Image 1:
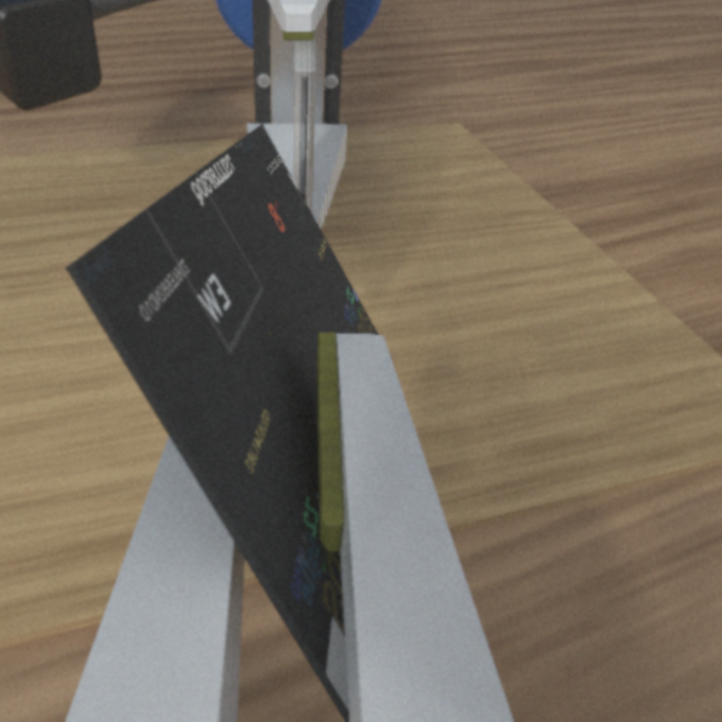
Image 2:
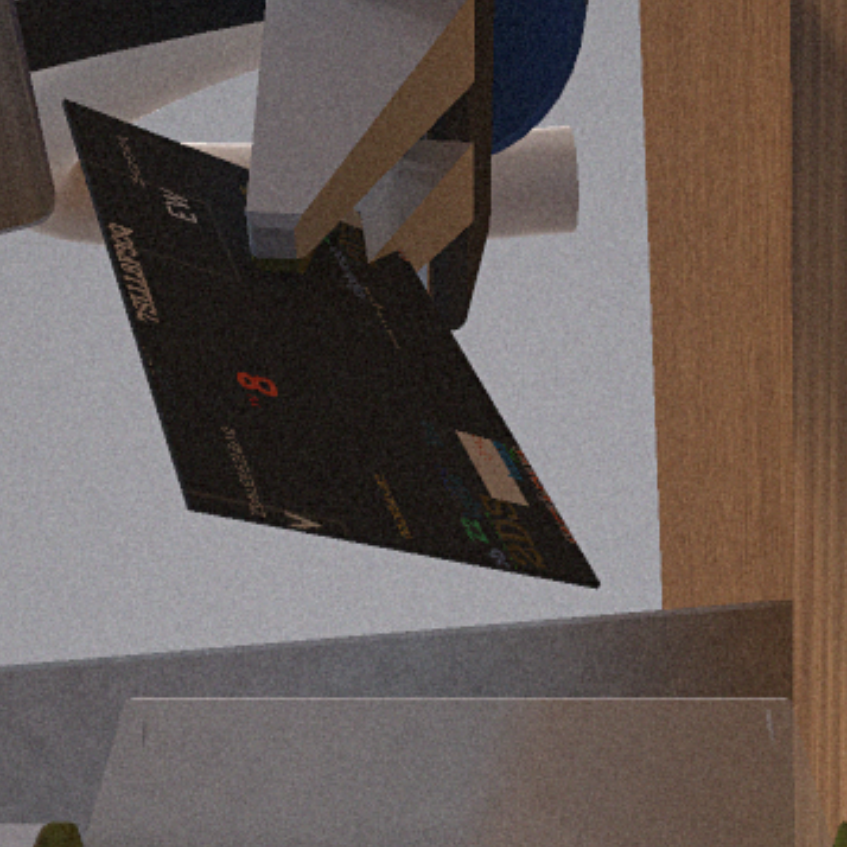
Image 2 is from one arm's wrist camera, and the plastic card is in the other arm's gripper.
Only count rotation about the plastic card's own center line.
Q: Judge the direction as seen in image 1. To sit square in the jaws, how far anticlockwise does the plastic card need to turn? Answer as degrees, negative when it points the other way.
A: -30
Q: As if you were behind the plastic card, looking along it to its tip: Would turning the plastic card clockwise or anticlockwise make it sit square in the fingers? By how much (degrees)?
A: clockwise, 30°
